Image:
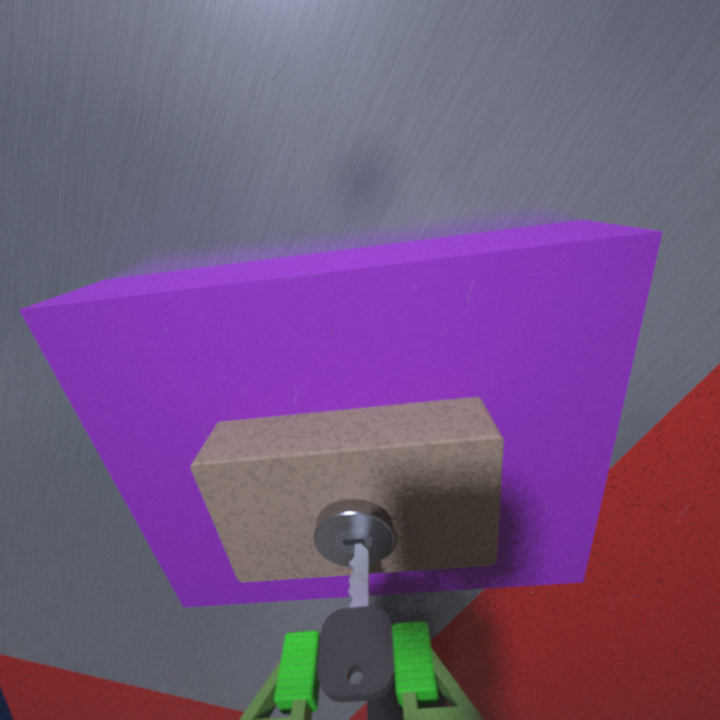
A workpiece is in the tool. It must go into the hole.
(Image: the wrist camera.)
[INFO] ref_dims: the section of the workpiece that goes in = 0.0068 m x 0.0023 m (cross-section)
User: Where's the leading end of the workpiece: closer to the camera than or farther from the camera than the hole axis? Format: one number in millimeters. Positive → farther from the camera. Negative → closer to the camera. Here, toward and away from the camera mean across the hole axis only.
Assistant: 0.4
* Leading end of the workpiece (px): (358, 546)
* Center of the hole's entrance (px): (353, 541)
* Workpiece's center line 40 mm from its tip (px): (356, 691)
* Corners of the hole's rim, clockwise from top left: (342, 539), (363, 538), (364, 543), (343, 545)
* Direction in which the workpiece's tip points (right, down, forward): [0.01, -0.43, 0.90]
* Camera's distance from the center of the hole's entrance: 14.1 cm
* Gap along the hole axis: 1.3 mm
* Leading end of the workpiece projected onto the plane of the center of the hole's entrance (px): (358, 542)
